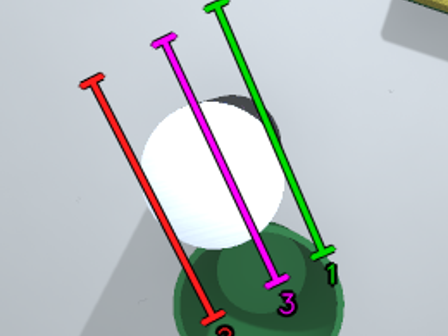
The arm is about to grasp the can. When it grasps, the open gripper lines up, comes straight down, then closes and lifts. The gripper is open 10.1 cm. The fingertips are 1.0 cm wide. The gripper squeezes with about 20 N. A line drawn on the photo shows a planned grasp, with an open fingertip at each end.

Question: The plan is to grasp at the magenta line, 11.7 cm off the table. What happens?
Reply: It's held firmly, and lifts cleanly.
